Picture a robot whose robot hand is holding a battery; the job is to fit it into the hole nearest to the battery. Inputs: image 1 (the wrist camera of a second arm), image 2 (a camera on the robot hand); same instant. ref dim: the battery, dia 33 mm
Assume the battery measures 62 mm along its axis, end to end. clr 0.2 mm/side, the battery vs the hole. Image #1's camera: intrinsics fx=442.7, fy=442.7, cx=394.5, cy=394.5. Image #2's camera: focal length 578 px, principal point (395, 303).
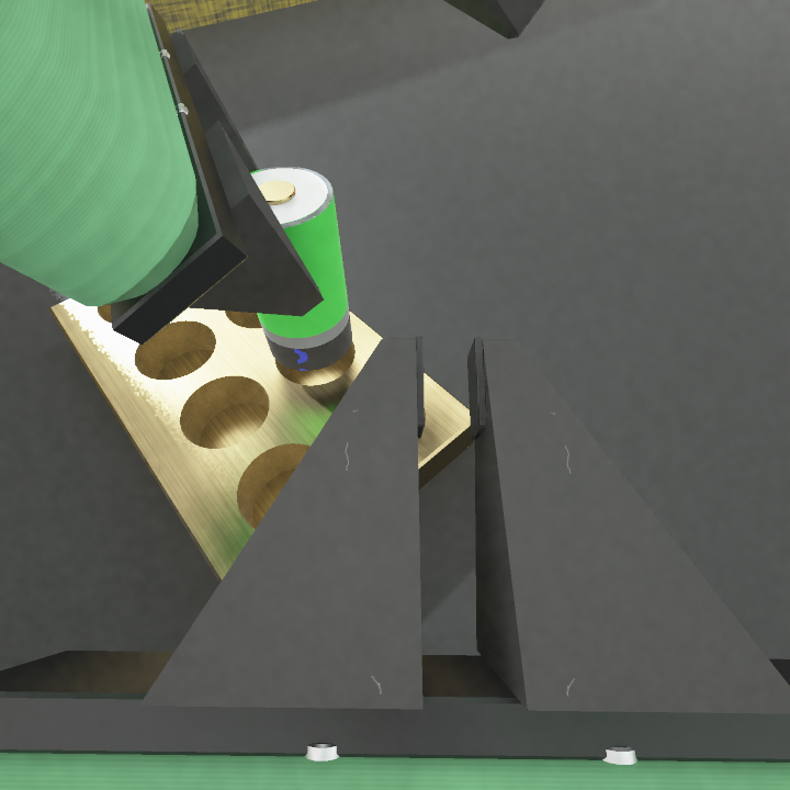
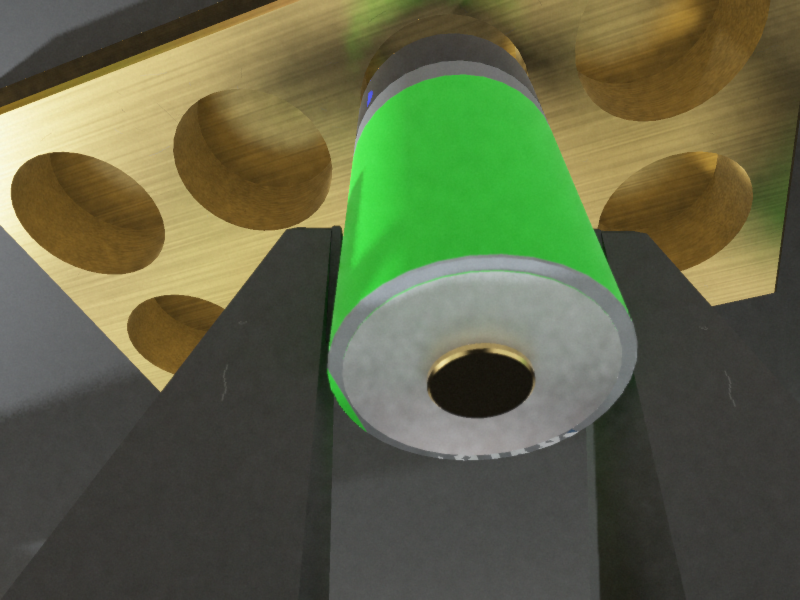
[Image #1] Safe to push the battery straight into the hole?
Yes. It's lined up and straight, so push it straight in.
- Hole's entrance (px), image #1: (315, 353)
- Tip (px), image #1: (311, 339)
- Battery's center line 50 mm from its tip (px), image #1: (284, 228)
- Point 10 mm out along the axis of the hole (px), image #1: (311, 336)
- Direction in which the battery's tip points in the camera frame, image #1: [0.01, 0.58, 0.81]
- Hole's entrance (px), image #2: (444, 105)
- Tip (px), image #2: (447, 125)
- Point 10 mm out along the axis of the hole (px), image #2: (447, 128)
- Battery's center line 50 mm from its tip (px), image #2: (470, 308)
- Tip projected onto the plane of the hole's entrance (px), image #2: (444, 106)
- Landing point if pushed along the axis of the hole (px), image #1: (314, 353)
